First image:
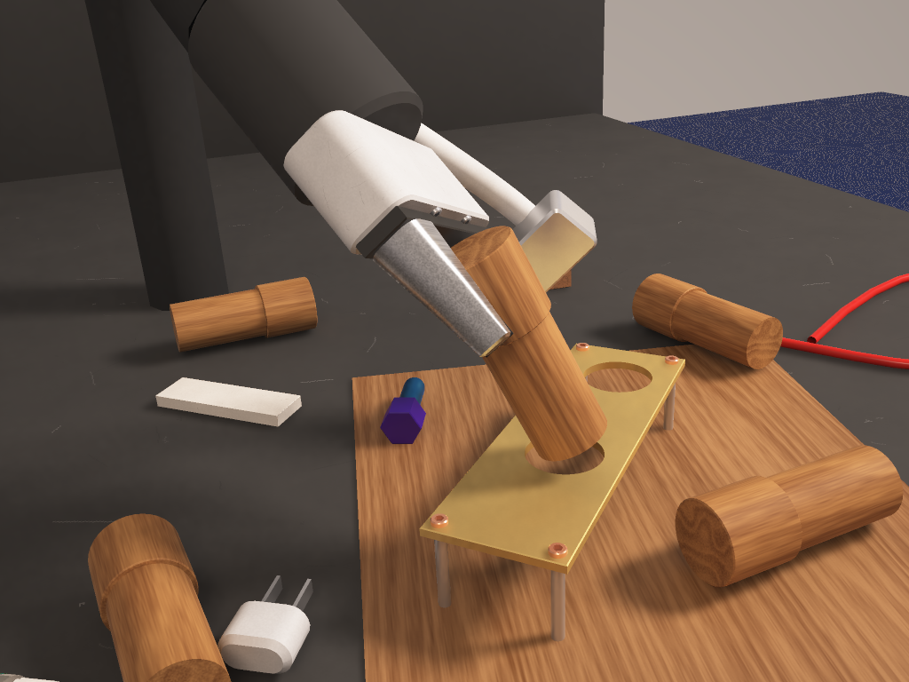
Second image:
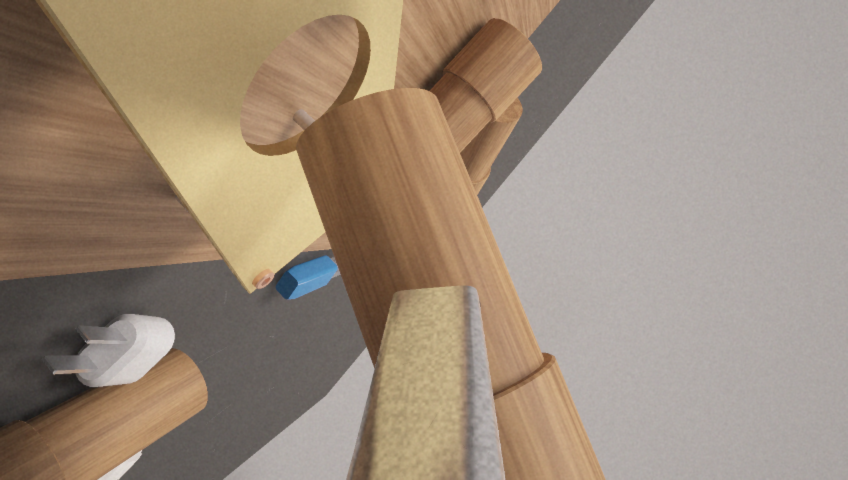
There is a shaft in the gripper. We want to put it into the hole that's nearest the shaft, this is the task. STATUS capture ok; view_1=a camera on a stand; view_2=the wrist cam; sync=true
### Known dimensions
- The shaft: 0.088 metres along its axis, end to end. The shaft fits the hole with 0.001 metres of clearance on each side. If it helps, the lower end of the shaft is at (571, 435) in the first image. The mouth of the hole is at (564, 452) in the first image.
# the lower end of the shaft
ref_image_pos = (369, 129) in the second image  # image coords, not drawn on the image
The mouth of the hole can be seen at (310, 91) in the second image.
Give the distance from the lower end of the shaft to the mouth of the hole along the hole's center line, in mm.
11.9
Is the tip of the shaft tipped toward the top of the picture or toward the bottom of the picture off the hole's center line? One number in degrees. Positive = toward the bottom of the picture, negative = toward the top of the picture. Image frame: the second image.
-25
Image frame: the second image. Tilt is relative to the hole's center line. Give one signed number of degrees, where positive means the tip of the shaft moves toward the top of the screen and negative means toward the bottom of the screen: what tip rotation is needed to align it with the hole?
-25
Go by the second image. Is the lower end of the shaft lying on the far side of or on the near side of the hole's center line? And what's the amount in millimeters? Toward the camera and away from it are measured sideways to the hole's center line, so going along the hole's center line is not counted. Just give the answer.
6.5 mm to the far side
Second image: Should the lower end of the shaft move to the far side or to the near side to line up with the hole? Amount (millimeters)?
6.5 mm to the near side
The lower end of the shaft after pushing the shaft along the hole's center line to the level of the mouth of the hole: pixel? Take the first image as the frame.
(571, 460)
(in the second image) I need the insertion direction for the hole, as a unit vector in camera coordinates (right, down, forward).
[-0.72, -0.67, 0.18]
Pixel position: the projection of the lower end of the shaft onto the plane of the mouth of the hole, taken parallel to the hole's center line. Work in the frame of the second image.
(330, 94)
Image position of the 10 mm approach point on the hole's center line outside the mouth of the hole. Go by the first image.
(564, 431)
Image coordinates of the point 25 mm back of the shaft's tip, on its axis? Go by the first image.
(544, 386)
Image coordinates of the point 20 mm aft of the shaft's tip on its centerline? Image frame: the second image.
(403, 218)
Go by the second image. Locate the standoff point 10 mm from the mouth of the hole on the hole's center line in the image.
(345, 122)
